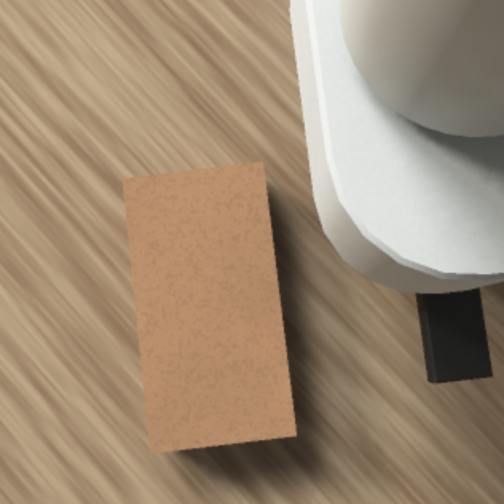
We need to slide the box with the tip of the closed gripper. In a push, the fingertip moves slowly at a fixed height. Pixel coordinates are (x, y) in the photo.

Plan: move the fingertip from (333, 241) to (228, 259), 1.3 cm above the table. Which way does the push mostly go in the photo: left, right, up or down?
left

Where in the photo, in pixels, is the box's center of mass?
(211, 306)

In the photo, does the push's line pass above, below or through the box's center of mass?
Above it

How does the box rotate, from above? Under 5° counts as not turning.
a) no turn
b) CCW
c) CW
b
